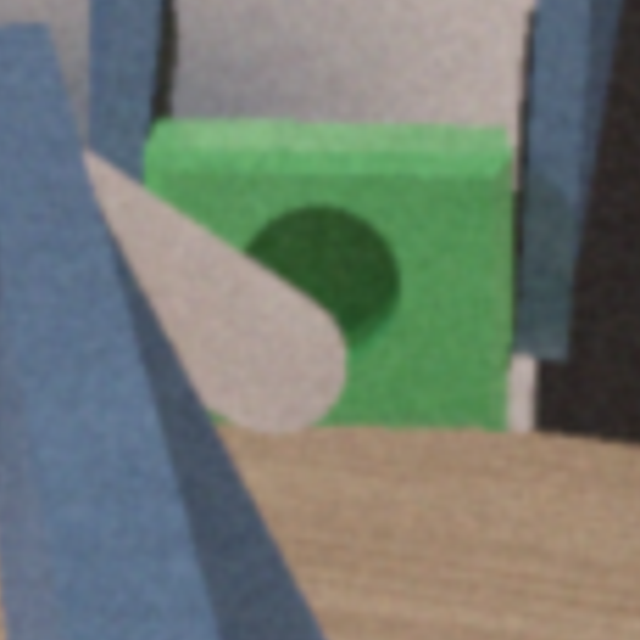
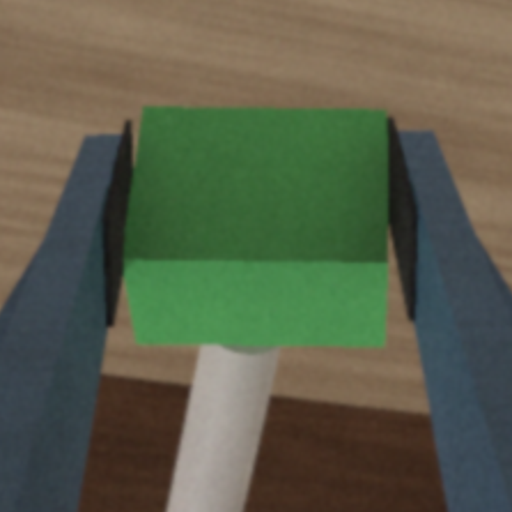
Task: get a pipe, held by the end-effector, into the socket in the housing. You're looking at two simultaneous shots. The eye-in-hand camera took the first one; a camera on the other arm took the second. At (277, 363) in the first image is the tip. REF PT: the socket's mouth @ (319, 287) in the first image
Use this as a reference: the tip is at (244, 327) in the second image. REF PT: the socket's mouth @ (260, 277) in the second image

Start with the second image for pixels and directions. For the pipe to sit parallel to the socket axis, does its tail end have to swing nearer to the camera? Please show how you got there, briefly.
Tip at (244, 327)
20 mm back along its center line: (216, 456)
If it were straight, that would be at (251, 416)
The difference has a component of 41.7 px nearer to the camera
At about 7.42 px/mm, that's 41.7 / 7.42 = 5.6 mm
Its tail end leans asin(5.6 / 20) = 16° that way, so its tip points further from the camera
Answer: no
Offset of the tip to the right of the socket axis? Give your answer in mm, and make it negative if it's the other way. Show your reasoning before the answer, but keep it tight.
Tip at (244, 327), socket at (260, 277)
Gap along the axis ≈ 13.8 mm
Pushed straight in, it lands at (239, 257)
Its miss has a component of 20.1 px to the left
Scale that way ≈ 9.37 px/mm
Offset = 20.1 / 9.37 = 2.1 mm
Answer: -2.1
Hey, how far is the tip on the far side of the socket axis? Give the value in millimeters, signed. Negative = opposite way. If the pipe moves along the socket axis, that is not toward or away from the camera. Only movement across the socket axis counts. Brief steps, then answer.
Tip at (244, 327), socket at (260, 277)
Gap along the axis ≈ 13.8 mm
Pushed straight in, it lands at (239, 257)
Its miss has a component of 22.2 px further from the camera
Scale that way ≈ 7.75 px/mm
Offset = 22.2 / 7.75 = 2.9 mm
Answer: 2.9
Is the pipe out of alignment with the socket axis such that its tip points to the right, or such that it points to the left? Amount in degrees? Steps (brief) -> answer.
Tip at (244, 327)
20 mm back along its center line: (216, 456)
If it were straight, that would be at (251, 416)
The difference has a component of 37.2 px to the left
At about 8.2 px/mm, that's 37.2 / 8.2 = 4.5 mm
Its tail end leans asin(4.5 / 20) = 13° that way, so its tip points to the right
Answer: right, 13°
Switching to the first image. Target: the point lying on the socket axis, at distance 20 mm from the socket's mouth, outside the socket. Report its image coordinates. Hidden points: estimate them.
(314, 343)
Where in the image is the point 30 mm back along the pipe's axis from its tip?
(164, 299)
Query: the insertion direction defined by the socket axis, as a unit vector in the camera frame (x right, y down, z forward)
[0.12, -0.07, 0.99]
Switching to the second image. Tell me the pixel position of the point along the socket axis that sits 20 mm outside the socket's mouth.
(266, 376)
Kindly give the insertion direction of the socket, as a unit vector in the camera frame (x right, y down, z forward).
[0.01, -0.69, -0.72]
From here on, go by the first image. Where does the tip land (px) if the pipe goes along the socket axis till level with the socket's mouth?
(282, 323)
